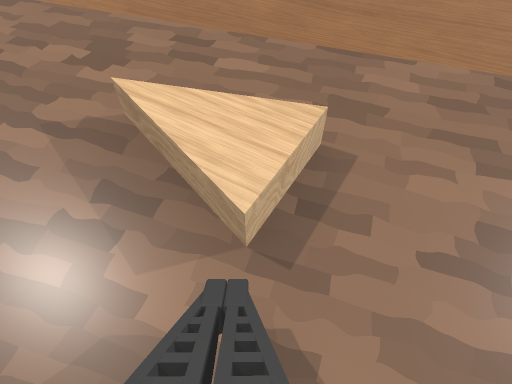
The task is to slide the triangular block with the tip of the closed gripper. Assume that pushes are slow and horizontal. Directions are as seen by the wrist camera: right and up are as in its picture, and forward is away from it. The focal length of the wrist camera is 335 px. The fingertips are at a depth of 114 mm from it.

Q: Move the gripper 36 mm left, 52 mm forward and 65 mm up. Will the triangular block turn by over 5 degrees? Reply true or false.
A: true
